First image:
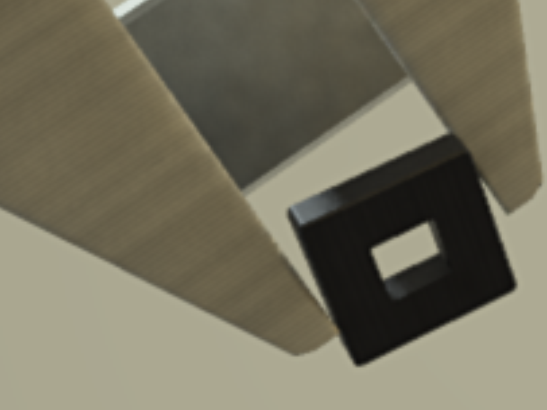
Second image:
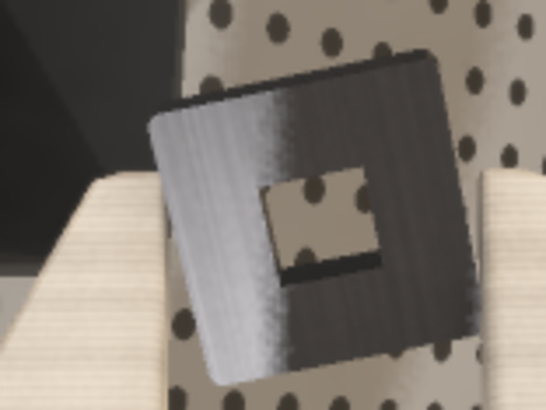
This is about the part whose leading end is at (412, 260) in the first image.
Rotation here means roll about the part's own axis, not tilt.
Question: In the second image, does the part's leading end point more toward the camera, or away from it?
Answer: away
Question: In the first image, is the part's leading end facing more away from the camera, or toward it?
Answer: toward
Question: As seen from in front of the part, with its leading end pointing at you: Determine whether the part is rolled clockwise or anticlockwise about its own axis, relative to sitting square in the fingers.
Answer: clockwise
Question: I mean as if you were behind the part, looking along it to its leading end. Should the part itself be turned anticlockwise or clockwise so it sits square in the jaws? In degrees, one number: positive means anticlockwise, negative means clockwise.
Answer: -11
